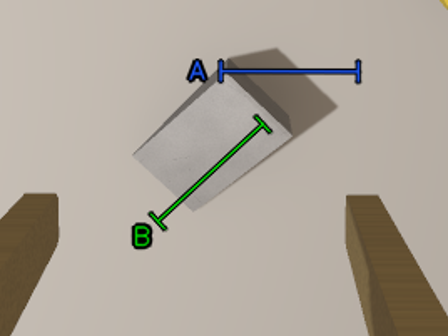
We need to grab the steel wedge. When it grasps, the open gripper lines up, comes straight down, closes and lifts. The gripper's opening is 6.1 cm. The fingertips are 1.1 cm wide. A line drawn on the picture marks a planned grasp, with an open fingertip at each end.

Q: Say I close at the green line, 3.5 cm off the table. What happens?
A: The fingers miss it, and close on air.
